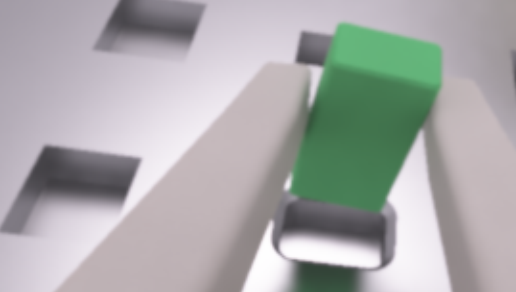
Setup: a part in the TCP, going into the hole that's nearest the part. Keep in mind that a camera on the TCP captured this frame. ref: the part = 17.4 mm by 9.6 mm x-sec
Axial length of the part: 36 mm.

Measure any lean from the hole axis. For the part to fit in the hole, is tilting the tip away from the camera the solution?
No
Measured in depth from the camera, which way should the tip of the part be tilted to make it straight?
Toward the camera
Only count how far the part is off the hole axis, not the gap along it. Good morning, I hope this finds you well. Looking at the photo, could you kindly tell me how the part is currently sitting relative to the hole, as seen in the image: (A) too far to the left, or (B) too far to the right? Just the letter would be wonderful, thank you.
A
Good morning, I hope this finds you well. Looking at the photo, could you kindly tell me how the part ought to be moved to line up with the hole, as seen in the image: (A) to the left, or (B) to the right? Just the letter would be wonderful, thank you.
B
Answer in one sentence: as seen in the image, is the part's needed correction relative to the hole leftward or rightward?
Its needed correction is rightward.
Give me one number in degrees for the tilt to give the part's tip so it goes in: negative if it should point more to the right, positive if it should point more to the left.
-7°
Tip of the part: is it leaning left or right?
Left.
